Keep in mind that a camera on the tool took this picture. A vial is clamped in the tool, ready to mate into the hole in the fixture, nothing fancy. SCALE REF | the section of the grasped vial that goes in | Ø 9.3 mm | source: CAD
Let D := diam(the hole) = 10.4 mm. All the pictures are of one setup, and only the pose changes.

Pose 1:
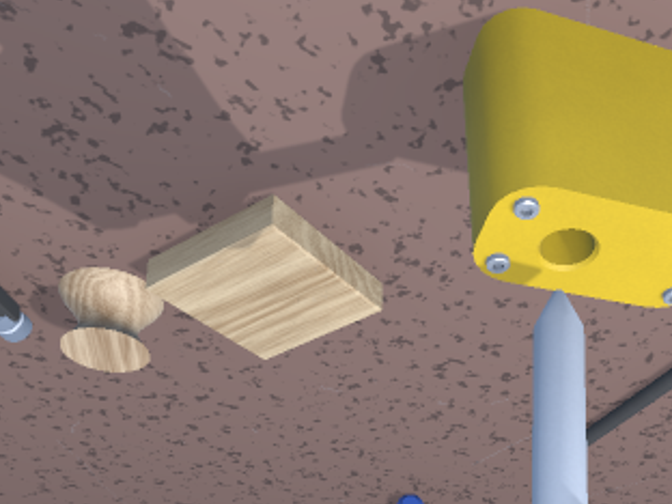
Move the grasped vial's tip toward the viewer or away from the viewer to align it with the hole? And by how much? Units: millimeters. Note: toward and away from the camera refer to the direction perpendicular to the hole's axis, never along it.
4.0 mm toward
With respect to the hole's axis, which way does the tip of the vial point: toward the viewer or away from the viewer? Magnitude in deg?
3.9° away
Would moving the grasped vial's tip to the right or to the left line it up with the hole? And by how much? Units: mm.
2.5 mm right
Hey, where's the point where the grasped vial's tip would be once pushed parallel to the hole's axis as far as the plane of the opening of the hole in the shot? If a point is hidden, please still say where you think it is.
(555, 265)

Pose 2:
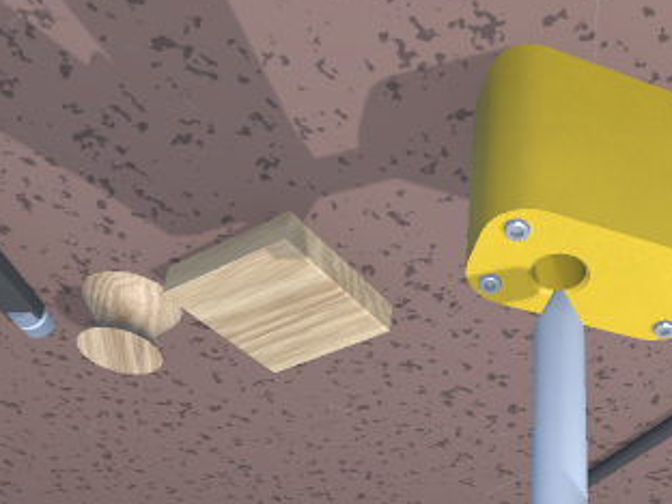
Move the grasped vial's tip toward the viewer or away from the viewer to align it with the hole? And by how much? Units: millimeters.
0.0 mm
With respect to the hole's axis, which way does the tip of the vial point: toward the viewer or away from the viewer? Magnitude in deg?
0.0°
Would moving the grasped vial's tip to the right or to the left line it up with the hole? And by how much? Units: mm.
0.0 mm
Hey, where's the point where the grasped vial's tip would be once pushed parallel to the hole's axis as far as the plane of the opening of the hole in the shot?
(558, 275)

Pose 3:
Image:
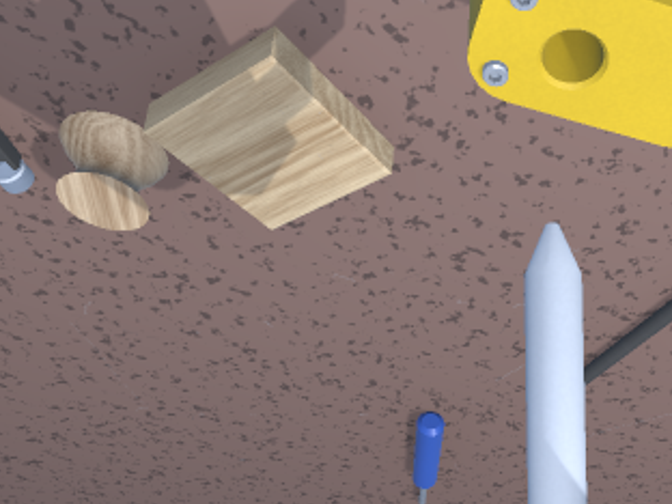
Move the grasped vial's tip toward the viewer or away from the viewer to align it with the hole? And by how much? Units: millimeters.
5.7 mm toward
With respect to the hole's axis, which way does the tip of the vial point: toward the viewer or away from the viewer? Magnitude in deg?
16.0° toward
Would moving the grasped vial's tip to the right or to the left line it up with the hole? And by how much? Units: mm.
3.7 mm right
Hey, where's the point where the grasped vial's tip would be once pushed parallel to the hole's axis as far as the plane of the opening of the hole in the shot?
(551, 89)
